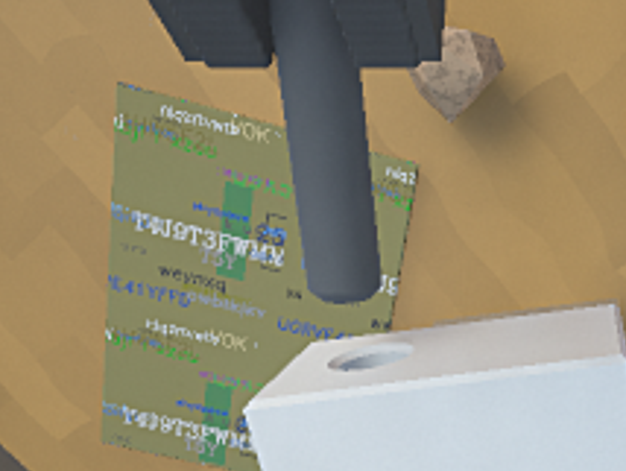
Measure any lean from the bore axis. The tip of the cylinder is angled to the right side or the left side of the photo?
It is angled to the left side.

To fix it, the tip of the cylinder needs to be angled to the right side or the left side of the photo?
It needs to be angled to the right side.

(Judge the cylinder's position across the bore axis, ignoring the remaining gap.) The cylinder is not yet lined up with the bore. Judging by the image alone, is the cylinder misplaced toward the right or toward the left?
Toward the left
